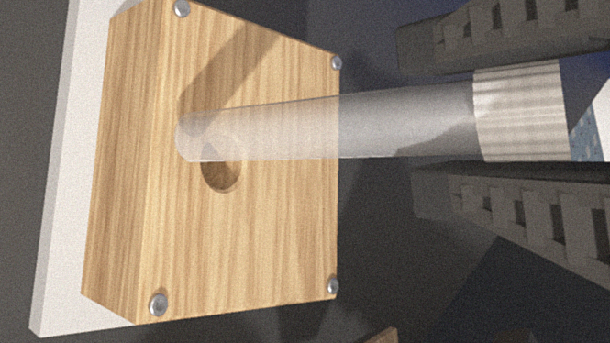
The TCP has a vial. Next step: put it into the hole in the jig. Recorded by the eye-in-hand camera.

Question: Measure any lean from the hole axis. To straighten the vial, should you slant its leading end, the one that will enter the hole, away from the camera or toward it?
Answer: away
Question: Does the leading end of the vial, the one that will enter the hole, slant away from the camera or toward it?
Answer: toward
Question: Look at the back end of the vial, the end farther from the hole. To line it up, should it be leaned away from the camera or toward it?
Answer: Toward it
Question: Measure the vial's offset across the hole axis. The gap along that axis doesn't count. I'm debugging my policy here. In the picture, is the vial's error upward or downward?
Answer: Upward
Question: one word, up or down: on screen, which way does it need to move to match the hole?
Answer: down
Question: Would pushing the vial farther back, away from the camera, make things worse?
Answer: No
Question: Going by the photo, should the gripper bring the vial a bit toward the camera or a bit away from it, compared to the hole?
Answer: A bit away from the camera, 19.7 mm.
